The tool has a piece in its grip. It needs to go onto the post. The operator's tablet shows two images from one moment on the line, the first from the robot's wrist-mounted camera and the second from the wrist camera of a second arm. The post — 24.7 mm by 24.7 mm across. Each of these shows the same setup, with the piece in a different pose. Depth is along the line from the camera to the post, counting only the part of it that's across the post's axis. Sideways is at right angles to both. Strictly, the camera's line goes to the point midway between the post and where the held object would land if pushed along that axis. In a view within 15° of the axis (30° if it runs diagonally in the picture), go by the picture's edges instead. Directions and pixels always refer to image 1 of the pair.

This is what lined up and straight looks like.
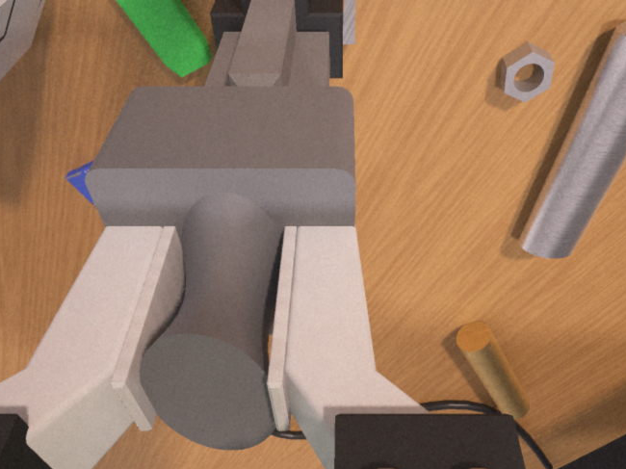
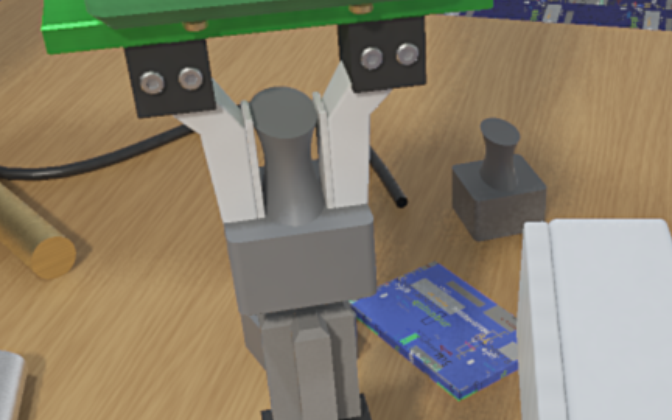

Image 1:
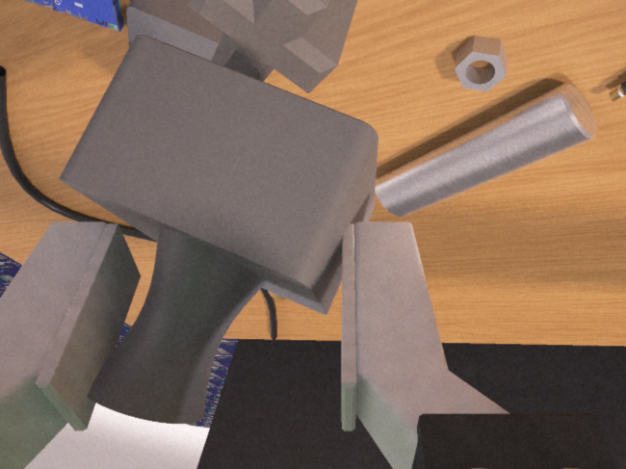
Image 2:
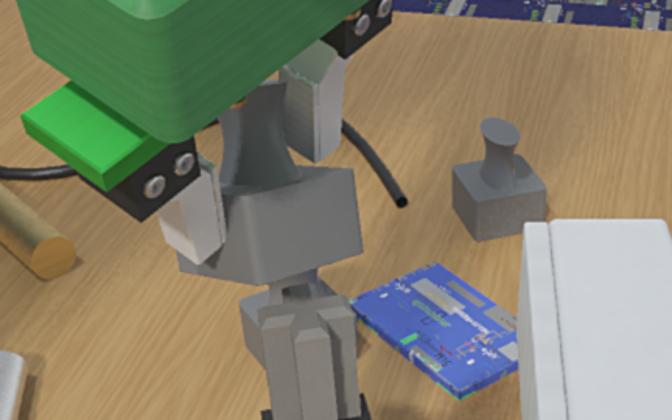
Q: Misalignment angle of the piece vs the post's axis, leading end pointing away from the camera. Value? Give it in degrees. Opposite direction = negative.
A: -20.0

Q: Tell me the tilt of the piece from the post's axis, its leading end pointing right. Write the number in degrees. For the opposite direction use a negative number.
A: 4.9

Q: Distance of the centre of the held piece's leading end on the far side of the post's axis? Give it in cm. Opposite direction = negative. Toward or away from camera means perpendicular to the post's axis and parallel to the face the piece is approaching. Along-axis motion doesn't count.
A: 0.03

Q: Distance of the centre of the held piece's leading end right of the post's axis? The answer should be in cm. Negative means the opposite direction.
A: 0.72

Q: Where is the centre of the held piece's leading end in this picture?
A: [274, 137]

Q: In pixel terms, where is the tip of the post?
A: [260, 44]

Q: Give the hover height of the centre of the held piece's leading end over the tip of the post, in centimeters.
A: 1.64

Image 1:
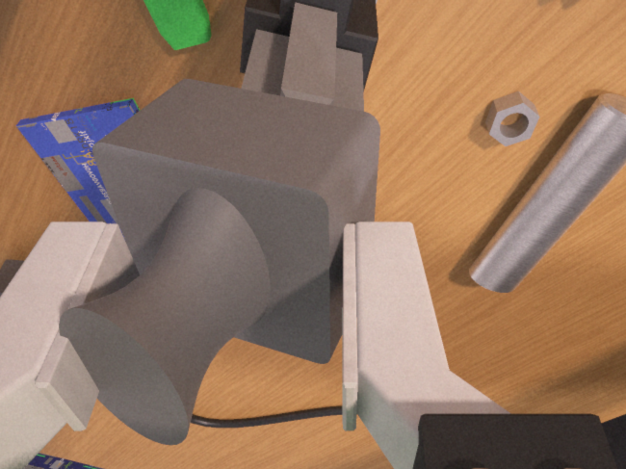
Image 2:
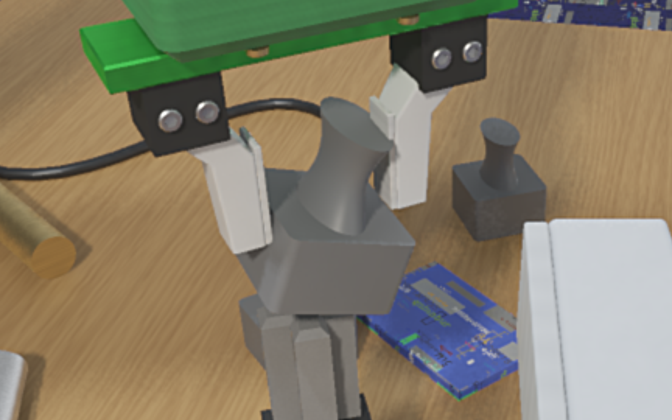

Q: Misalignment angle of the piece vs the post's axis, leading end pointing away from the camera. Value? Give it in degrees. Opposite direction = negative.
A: 0.7

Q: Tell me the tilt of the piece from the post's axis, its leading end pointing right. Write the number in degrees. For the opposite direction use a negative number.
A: 20.3

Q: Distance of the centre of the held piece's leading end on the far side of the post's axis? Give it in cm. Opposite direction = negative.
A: 0.00

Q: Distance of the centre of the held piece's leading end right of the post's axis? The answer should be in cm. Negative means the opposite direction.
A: -0.19

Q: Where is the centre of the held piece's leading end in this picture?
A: [282, 188]

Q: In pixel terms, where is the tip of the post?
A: [296, 158]

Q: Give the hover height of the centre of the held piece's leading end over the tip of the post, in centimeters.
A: 0.94
